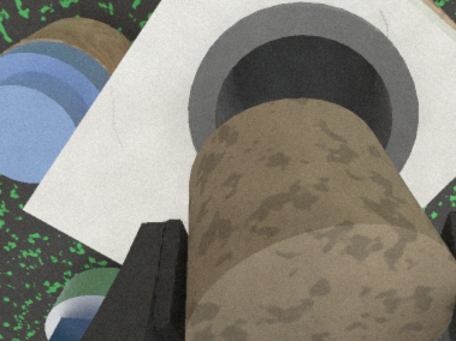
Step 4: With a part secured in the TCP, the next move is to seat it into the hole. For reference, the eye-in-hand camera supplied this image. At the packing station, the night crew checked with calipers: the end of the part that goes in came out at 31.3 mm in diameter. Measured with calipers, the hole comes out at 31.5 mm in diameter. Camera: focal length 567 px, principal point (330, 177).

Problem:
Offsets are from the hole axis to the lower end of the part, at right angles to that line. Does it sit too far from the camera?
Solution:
Yes.
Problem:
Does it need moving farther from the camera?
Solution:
No.
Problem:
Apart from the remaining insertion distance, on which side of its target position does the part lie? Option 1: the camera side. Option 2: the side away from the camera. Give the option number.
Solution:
2
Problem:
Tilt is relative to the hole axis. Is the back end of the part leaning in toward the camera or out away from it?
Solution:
away
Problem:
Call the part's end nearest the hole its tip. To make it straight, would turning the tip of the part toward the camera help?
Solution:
No
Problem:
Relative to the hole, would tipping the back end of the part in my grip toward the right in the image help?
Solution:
No
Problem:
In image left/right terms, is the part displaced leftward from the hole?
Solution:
Yes
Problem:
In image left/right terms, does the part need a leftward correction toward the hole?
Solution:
No
